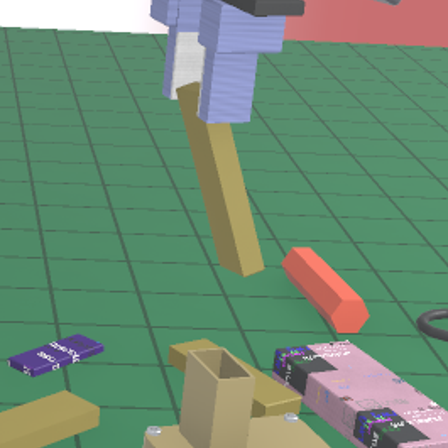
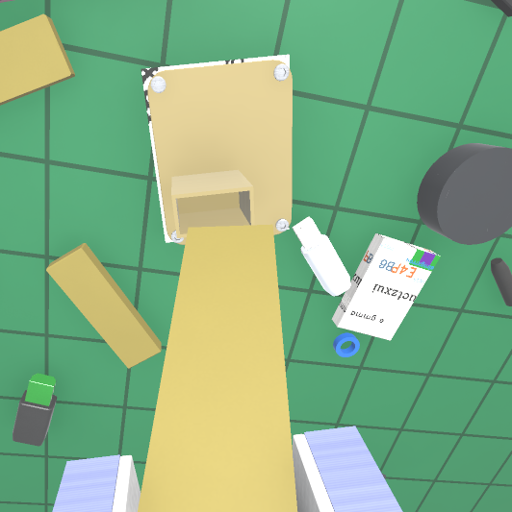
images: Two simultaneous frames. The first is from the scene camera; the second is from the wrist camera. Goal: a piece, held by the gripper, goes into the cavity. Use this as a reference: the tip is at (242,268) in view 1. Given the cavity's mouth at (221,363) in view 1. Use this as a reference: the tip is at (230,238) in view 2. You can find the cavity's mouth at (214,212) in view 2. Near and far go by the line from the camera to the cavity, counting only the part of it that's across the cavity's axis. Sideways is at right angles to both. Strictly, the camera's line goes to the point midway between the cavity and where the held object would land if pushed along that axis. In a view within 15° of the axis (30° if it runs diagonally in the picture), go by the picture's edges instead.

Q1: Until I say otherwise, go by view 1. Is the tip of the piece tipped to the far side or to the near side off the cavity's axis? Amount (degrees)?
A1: near side, 1 degree
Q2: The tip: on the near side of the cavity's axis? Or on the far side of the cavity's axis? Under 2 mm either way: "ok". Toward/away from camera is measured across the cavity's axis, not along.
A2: ok
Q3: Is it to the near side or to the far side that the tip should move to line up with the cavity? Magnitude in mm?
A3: near side, 0.8 mm
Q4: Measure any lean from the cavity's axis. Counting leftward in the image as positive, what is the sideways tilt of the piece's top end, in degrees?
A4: 20°
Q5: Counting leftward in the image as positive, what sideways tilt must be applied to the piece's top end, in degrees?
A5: -20°
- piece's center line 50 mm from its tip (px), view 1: (216,162)
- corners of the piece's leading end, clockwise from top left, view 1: (222,266), (239,260), (262,270), (244,277)
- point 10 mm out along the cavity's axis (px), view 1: (223,343)
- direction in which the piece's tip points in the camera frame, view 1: [0.28, 0.91, 0.31]
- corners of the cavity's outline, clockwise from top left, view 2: (175,198), (249,190), (251,226), (180,234)
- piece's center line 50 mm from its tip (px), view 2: (225,372)
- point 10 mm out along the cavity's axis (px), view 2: (216,219)
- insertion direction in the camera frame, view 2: [-0.07, -0.44, 0.89]
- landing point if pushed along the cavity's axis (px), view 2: (216,203)
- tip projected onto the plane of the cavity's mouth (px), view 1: (230,364)
